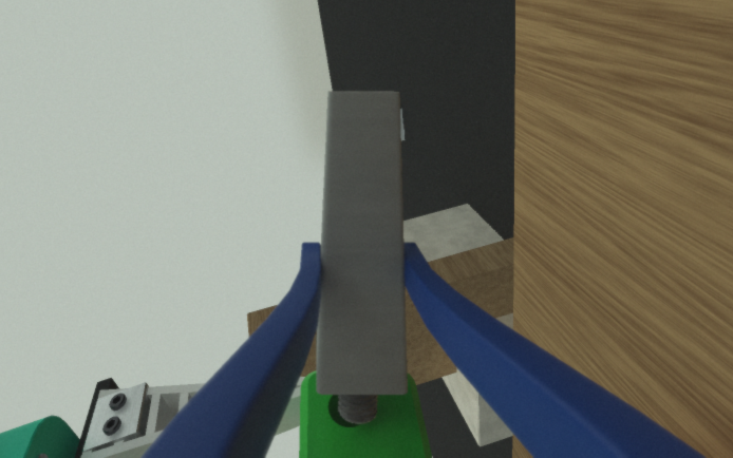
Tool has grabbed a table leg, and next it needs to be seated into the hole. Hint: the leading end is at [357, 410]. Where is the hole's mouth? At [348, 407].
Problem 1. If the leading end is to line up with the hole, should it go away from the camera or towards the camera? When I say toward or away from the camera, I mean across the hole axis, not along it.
Away

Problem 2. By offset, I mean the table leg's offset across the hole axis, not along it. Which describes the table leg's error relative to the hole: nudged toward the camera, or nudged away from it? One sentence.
It's nudged toward the camera.

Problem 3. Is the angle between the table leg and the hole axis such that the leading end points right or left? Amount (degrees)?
0 degrees

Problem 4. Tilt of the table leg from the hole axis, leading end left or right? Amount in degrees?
0 degrees

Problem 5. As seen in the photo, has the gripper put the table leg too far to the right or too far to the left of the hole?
It has put it too far to the right.

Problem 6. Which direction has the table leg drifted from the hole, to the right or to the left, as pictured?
It has drifted to the right.

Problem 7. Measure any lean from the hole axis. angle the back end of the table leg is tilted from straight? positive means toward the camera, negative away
-19°

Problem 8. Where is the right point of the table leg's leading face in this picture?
[376, 412]

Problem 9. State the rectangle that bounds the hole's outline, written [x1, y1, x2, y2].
[328, 388, 369, 427]

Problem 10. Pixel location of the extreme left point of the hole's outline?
[328, 406]

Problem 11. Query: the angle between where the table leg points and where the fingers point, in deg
90 degrees

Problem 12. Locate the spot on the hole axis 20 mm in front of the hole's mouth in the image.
[348, 353]

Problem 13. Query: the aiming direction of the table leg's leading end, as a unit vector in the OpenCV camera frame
[0.00, 0.99, 0.12]

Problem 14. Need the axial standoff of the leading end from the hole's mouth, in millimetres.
1.6 mm

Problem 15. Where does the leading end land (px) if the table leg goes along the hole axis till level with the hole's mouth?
[357, 415]

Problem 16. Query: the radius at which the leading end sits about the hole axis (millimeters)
3.1 mm
